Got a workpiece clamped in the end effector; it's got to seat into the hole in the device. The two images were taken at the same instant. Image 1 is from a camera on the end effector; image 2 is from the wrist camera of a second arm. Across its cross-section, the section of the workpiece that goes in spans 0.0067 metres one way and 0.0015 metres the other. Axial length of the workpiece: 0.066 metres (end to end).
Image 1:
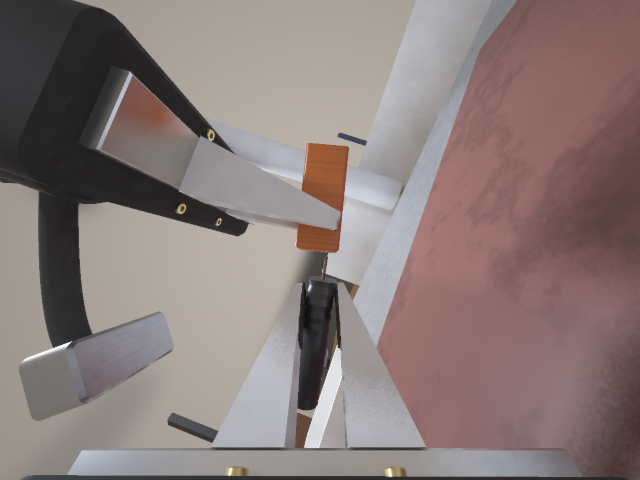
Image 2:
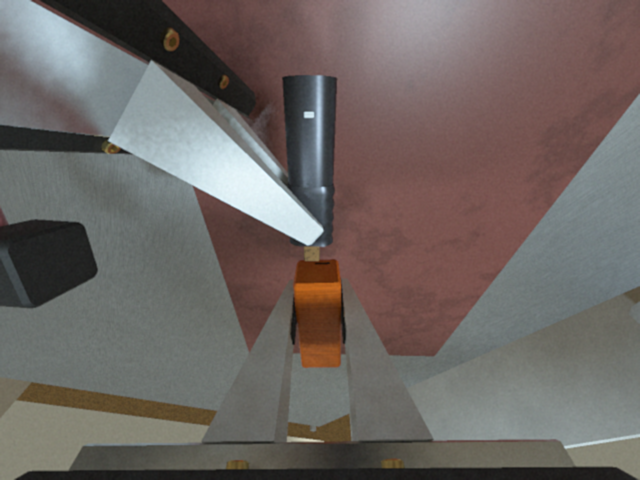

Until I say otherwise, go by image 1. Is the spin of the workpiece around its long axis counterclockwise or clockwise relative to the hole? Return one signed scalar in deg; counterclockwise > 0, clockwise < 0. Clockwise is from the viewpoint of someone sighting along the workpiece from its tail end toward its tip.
0.0

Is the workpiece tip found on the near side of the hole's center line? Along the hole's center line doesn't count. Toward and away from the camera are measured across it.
Yes

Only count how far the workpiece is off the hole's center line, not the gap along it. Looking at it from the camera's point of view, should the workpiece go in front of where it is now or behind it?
behind

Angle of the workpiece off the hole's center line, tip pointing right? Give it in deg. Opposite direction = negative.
3.0

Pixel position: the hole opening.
(328, 252)

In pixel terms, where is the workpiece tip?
(326, 256)

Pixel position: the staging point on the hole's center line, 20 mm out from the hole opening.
(324, 293)

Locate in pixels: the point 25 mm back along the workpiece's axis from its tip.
(318, 309)

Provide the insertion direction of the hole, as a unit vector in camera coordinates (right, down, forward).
[0.11, -0.99, 0.08]

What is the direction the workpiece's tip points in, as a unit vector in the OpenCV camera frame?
[0.16, -0.99, 0.04]

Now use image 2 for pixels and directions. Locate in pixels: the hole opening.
(322, 263)

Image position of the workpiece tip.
(311, 260)

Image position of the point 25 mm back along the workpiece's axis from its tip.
(311, 206)

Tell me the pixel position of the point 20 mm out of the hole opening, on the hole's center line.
(320, 221)

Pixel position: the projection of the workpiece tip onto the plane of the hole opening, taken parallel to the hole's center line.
(312, 264)

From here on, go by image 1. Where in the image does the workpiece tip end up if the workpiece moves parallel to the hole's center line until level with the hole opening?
(327, 251)

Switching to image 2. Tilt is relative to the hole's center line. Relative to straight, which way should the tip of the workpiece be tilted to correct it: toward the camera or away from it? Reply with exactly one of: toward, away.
toward

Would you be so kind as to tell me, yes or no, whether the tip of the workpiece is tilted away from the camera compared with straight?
Yes
